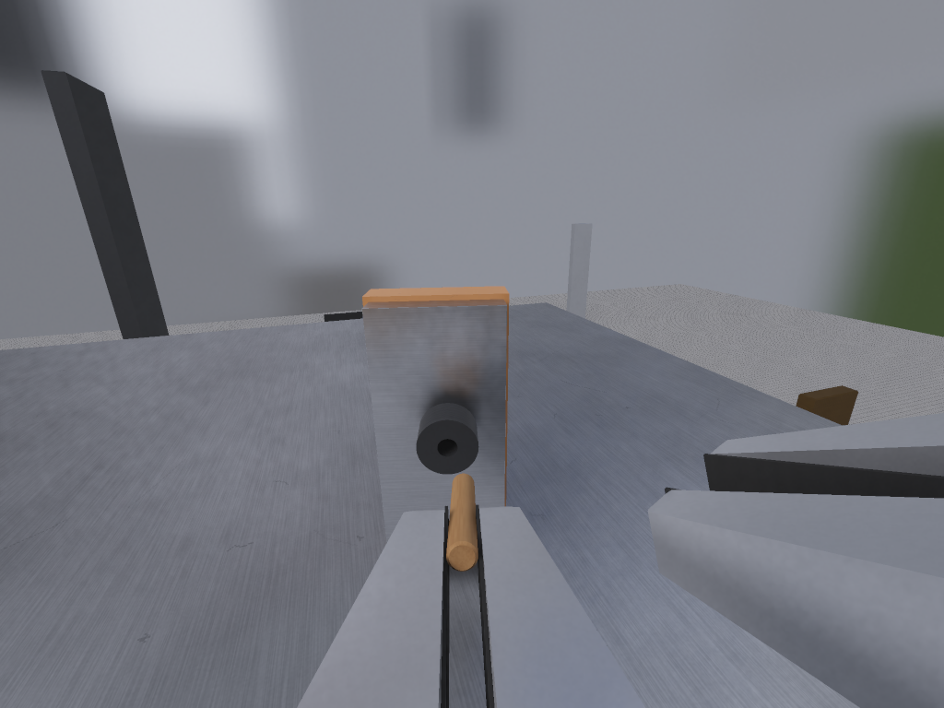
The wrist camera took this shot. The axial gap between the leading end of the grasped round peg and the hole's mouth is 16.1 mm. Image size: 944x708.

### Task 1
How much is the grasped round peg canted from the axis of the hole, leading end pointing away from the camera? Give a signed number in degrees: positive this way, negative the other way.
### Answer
+14
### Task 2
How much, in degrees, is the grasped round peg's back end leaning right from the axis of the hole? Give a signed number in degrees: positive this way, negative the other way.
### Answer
-1
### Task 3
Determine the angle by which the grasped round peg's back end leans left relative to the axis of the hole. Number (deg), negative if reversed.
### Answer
+1
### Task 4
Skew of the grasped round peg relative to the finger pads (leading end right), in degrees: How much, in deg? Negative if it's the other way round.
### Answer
+1
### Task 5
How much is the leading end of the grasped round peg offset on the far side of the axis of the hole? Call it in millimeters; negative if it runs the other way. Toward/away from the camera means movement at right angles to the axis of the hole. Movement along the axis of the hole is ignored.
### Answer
-0.6
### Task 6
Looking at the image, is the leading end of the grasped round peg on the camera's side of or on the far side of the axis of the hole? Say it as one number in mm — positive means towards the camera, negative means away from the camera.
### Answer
+0.6
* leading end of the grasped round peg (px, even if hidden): (463, 483)
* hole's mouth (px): (447, 447)
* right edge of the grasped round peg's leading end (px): (472, 483)
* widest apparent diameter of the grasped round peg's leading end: 18 px
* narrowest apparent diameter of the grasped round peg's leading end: 18 px
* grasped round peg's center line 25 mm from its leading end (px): (462, 541)
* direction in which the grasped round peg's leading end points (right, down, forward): [-0.01, -0.08, 1.00]
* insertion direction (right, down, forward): [-0.04, -0.33, 0.94]
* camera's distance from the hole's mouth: 11.4 cm
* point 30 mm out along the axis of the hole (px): (444, 529)
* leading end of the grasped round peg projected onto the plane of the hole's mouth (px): (462, 446)
